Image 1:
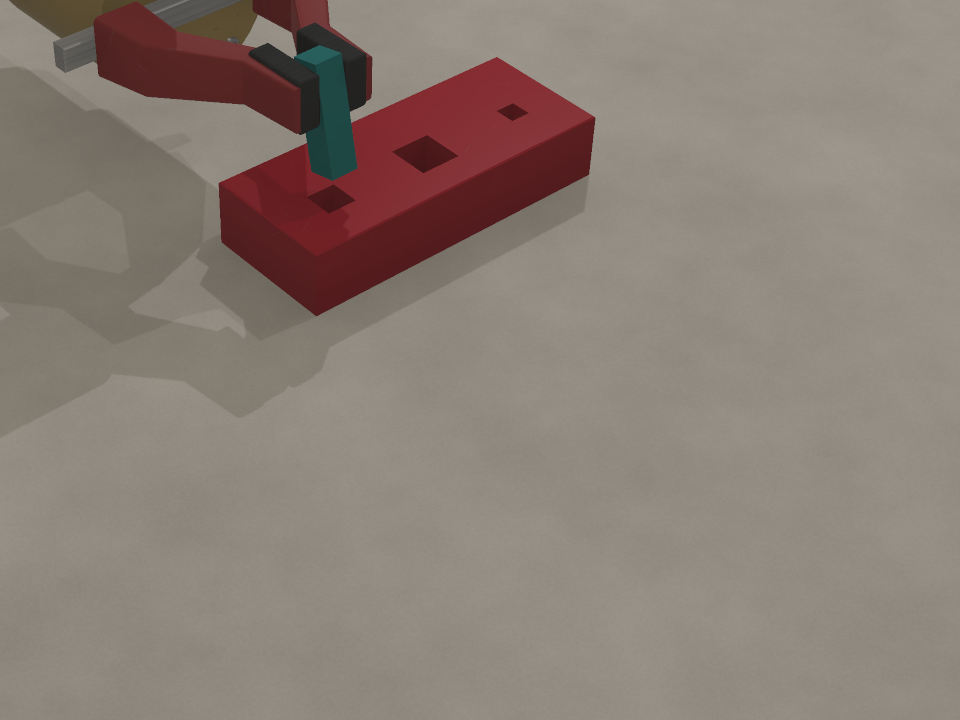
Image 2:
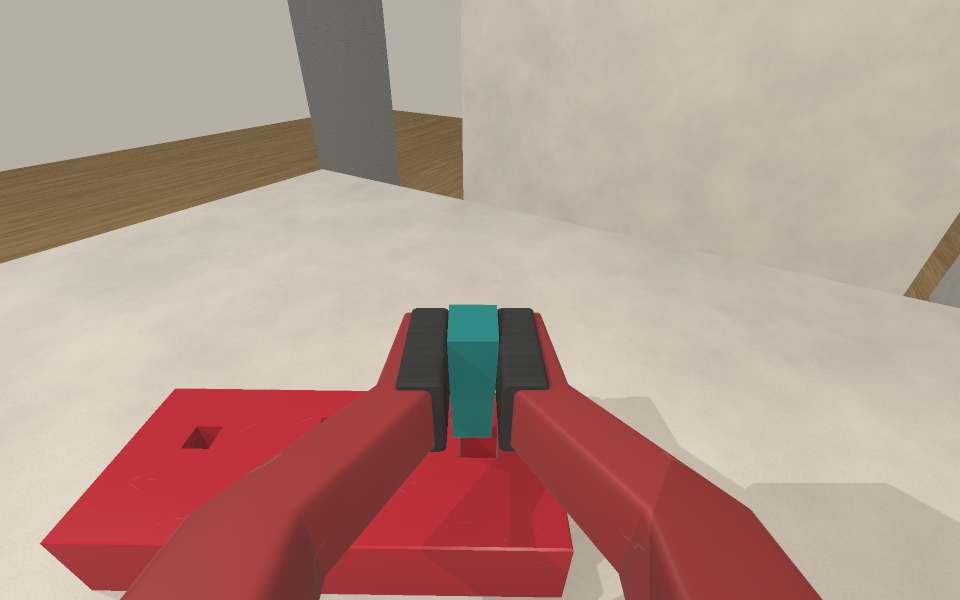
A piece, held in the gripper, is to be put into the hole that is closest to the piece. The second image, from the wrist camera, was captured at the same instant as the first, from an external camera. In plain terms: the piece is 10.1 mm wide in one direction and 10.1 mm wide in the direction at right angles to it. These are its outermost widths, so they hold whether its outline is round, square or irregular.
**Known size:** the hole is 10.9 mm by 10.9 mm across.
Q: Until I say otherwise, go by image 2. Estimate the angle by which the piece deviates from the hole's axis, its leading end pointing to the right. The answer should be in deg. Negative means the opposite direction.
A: -1

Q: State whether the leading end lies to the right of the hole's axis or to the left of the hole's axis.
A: left

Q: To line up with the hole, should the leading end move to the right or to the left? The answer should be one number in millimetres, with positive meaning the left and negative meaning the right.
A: -1.8

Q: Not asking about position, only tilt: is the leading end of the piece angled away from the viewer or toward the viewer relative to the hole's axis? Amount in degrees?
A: 11° away

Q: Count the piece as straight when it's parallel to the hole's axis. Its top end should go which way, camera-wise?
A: Away from the camera.

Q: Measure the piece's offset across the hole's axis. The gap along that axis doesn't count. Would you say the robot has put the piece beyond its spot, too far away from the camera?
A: No

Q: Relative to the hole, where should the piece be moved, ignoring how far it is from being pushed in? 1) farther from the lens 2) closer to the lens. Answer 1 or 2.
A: 1
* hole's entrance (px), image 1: [331, 198]
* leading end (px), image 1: [334, 170]
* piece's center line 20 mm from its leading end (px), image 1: [325, 111]
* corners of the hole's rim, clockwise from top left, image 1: [306, 197], [333, 184], [356, 200], [328, 213]
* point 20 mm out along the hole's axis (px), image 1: [331, 145]
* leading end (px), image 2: [471, 419]
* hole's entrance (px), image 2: [478, 441]
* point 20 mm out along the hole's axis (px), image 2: [479, 390]
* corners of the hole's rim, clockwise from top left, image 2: [460, 425], [497, 425], [498, 458], [458, 457]
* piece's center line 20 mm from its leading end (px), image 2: [472, 375]
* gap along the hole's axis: 9.7 mm
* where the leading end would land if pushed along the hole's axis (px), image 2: [472, 443]
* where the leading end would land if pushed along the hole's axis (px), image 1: [334, 195]

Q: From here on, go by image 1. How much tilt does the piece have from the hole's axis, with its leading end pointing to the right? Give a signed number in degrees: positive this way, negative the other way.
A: 8

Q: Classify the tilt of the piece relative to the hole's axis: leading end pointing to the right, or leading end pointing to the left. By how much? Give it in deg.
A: 8° right

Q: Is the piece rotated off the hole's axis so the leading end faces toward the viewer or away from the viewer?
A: toward
